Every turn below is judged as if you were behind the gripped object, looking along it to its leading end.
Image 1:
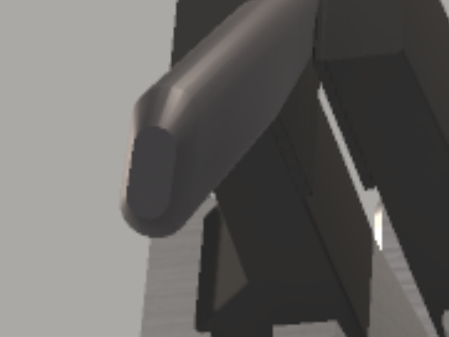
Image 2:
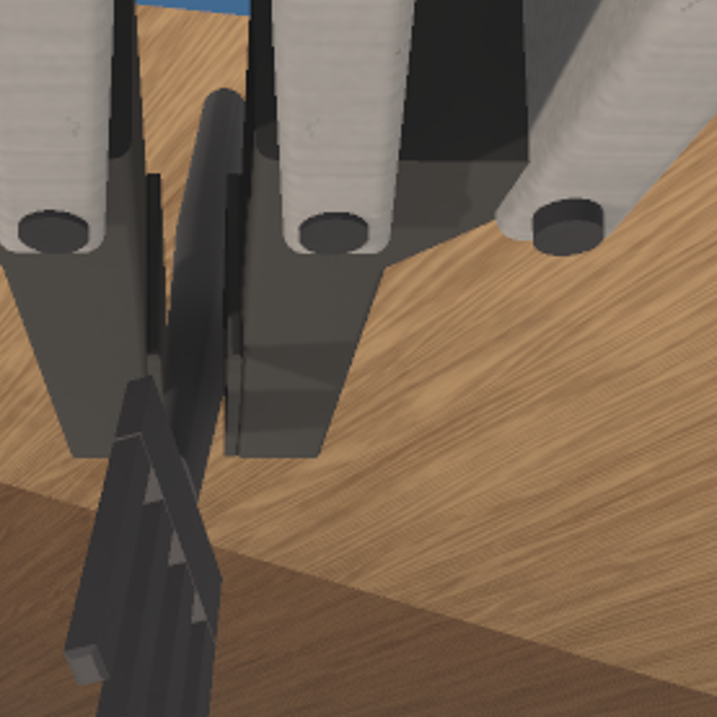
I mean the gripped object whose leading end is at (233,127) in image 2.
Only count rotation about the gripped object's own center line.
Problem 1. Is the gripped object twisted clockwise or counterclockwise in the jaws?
Counterclockwise
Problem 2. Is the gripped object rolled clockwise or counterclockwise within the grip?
Counterclockwise
